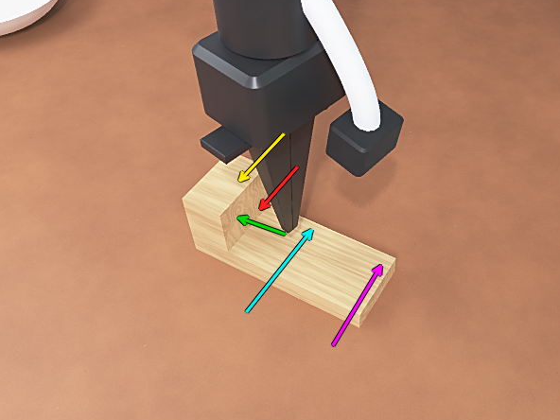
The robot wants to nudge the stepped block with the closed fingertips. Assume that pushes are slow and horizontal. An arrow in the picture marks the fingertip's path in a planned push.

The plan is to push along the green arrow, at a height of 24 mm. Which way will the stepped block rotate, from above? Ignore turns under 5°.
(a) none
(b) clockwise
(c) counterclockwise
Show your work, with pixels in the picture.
The push goes from (284, 233) to (239, 217).
In the picture, it goes mostly left.
The center of mass is at (270, 234). Projected to the push's height, it's at (270, 229).
The push's line passes through the center of mass.
Pushing left, through the center of mass, slides it with almost no turn.
Answer: a
